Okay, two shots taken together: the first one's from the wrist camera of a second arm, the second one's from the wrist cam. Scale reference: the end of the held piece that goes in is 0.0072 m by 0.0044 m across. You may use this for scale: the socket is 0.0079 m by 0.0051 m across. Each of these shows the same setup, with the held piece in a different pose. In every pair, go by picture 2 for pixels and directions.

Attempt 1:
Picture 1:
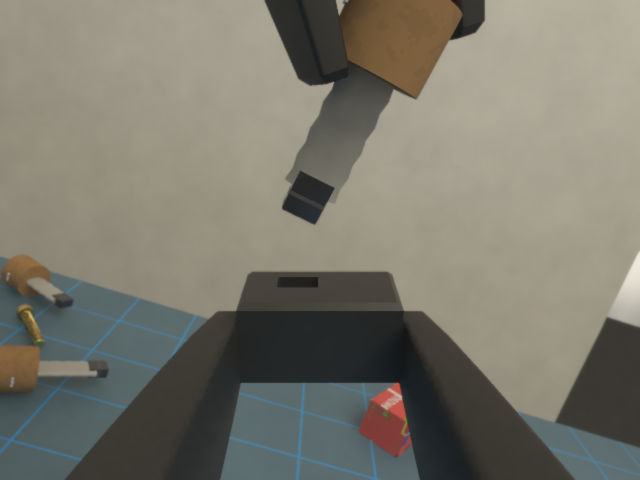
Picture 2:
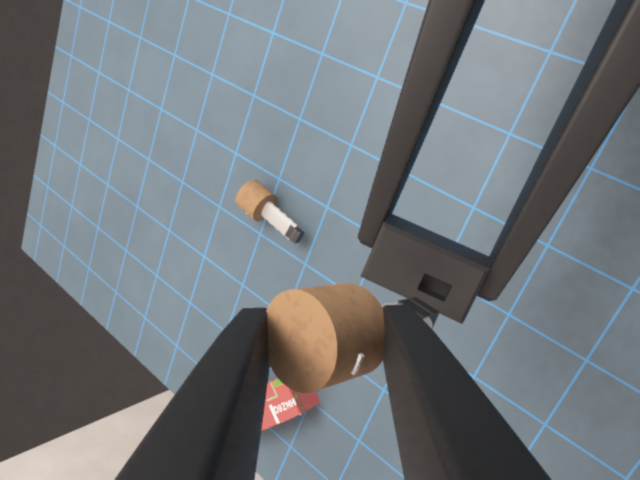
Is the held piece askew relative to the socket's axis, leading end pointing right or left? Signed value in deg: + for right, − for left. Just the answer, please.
+27.2
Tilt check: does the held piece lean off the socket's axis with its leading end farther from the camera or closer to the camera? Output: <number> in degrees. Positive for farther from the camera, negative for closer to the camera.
+1.8
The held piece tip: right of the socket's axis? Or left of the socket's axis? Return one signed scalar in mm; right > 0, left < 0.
-0.5
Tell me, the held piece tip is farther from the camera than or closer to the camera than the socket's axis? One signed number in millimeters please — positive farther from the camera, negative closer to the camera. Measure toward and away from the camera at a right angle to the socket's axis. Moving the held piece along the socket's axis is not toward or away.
+2.8
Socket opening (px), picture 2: (434, 287)
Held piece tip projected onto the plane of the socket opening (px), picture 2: (429, 296)

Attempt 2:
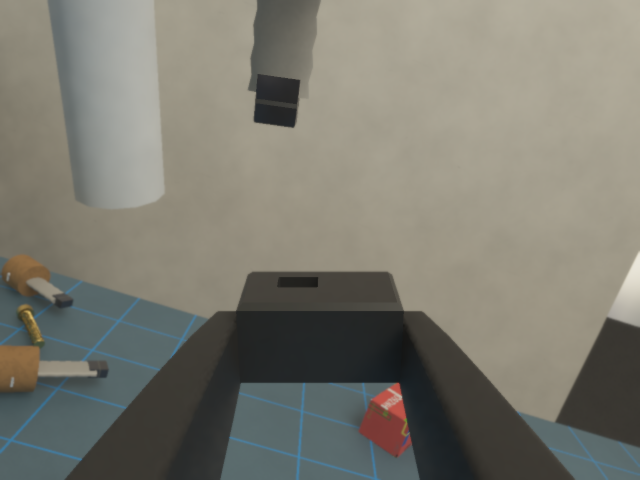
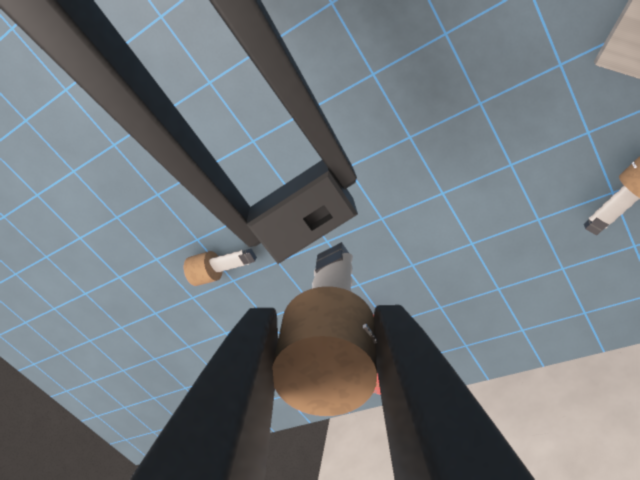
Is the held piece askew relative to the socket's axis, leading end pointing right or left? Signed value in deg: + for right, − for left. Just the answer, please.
+6.7
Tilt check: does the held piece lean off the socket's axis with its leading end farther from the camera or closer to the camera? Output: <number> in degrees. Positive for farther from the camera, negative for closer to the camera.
-3.6
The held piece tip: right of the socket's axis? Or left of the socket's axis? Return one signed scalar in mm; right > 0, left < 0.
+3.1
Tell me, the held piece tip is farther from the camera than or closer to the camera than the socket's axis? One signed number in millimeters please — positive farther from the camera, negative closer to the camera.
-1.9
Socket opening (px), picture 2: (317, 218)
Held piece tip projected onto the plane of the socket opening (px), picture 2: (327, 211)

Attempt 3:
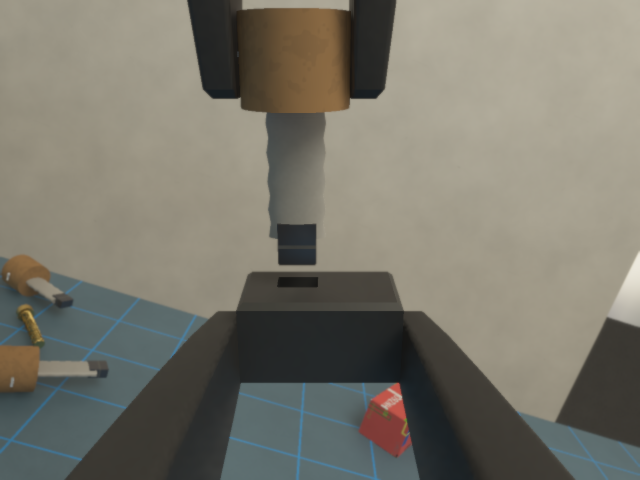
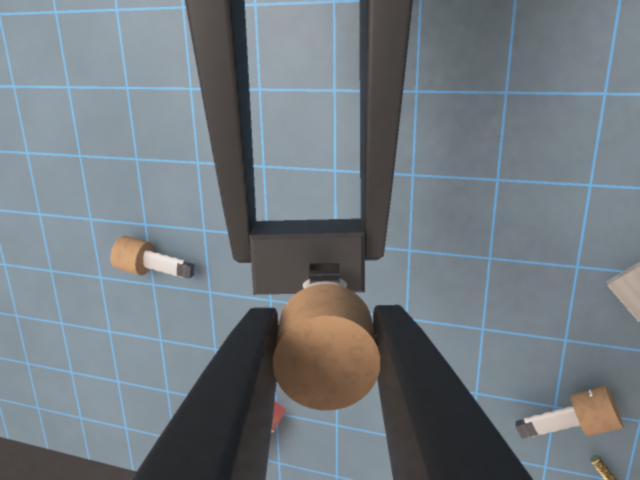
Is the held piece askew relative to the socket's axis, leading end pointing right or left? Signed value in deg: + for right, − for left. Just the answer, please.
0.0
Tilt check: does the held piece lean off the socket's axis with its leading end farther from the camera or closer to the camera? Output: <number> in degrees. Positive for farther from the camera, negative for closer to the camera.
0.0
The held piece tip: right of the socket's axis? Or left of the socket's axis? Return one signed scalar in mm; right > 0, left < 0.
0.0
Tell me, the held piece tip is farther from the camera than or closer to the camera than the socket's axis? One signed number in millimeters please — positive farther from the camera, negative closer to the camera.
0.0
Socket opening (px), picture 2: (324, 272)
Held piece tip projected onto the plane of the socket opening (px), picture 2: (324, 272)

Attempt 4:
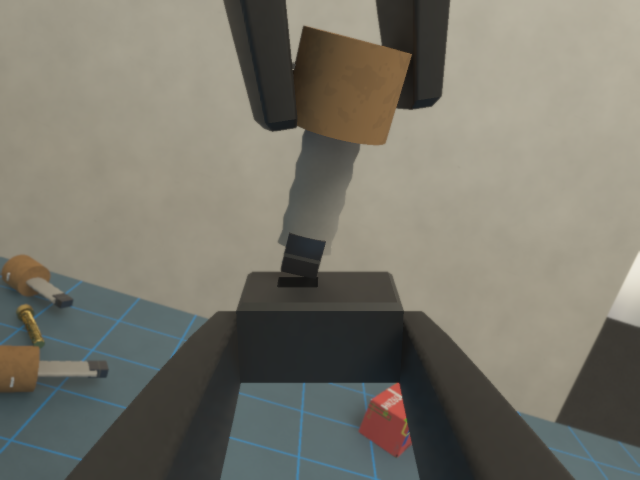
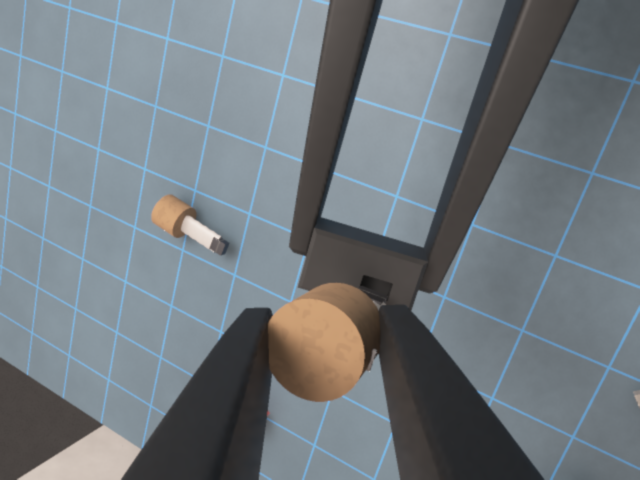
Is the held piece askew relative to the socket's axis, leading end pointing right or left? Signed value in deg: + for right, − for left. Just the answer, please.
+12.9
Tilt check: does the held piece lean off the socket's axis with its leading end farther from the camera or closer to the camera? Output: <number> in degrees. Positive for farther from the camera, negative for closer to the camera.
+5.8
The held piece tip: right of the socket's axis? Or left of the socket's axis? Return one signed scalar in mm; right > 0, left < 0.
-0.6
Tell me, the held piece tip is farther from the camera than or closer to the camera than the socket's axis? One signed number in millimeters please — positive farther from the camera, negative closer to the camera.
+2.3
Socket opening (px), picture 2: (375, 288)
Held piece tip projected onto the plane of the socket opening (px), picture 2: (372, 296)

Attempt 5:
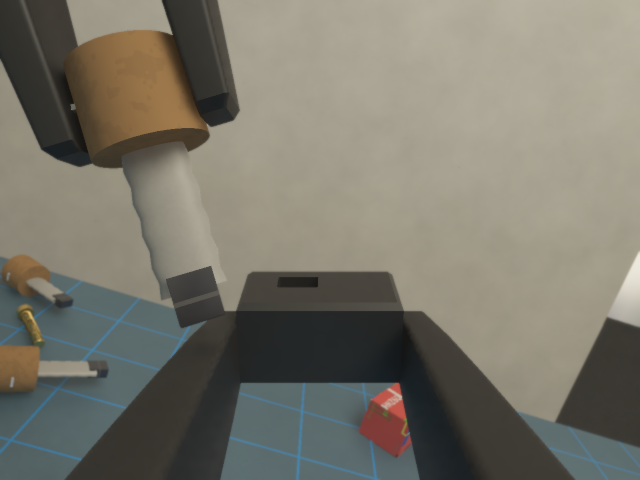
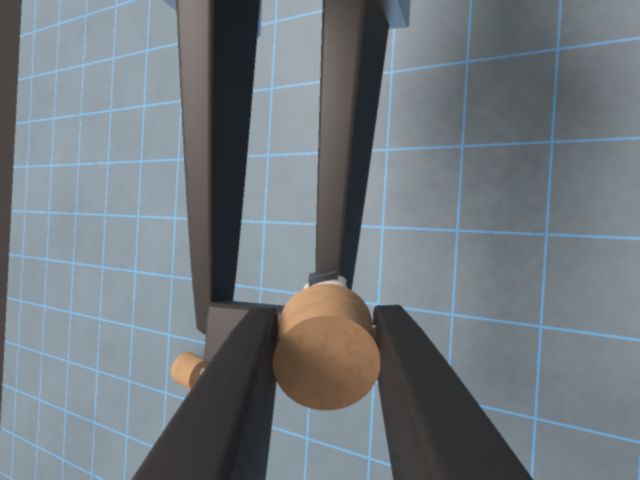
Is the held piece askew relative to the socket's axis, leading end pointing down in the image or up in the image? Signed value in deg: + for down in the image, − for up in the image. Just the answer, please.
-23.1
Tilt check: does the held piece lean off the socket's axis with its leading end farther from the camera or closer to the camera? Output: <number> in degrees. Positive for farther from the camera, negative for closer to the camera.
+12.9
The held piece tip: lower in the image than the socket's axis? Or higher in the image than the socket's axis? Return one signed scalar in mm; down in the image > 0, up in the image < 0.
-15.4
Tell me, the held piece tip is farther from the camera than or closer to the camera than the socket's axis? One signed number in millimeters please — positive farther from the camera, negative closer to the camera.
-18.4
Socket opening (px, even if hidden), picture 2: (268, 347)
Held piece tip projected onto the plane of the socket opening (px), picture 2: (326, 278)

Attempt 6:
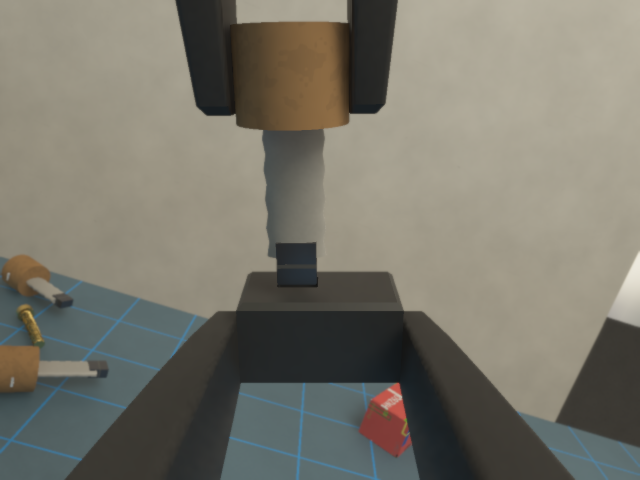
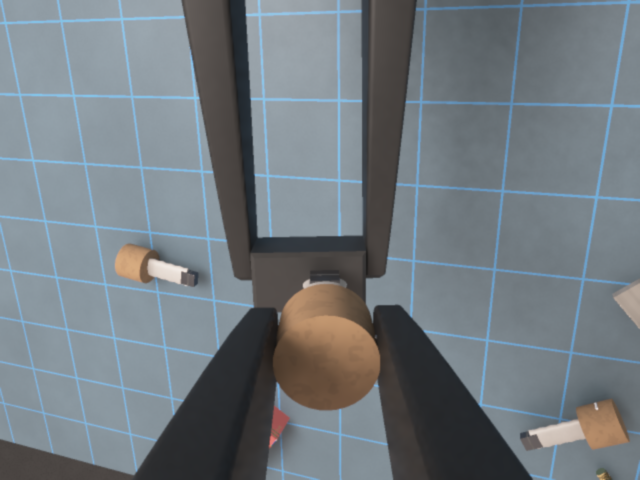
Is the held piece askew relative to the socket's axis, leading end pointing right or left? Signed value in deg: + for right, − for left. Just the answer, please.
-0.8
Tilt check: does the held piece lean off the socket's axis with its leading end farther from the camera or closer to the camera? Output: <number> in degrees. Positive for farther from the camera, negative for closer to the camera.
0.0
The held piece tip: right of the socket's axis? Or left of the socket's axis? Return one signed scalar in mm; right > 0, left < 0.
-0.3
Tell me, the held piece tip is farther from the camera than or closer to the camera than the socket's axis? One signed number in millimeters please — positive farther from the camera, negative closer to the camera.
-4.3
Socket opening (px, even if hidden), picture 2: (325, 290)
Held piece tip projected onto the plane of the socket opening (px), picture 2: (324, 275)
